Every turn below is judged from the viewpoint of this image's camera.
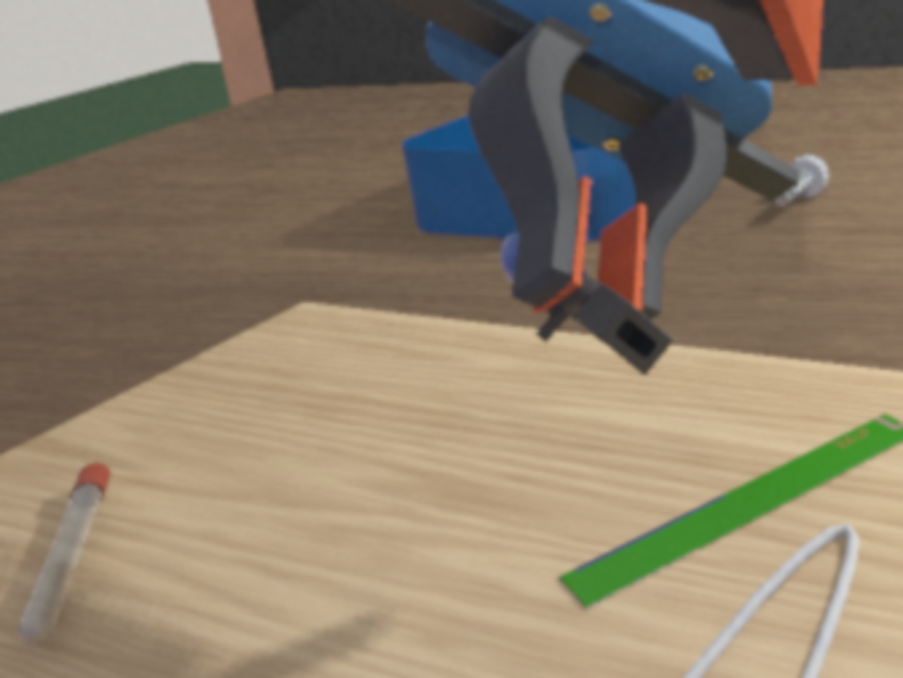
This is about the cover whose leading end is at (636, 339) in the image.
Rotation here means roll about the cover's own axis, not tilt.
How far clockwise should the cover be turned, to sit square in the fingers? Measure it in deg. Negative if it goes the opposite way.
-15.7
